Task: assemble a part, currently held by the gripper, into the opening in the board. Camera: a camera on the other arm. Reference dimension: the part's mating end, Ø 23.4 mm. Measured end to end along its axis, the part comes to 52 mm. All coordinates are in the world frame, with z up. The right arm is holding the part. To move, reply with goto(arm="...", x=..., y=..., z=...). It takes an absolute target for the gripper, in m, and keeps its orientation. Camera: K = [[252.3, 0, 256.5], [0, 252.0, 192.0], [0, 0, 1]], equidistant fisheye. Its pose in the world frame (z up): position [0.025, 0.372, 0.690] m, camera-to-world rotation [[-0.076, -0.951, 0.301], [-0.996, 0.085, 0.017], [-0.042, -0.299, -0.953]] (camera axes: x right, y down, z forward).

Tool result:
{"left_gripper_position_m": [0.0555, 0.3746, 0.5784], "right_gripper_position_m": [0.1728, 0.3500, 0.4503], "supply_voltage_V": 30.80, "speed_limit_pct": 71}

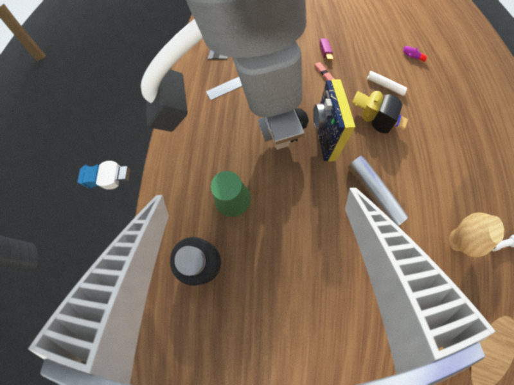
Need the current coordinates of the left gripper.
[0.0555, 0.3746, 0.5784]
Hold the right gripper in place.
goto(arm="right", x=0.1728, y=0.3500, z=0.4503)
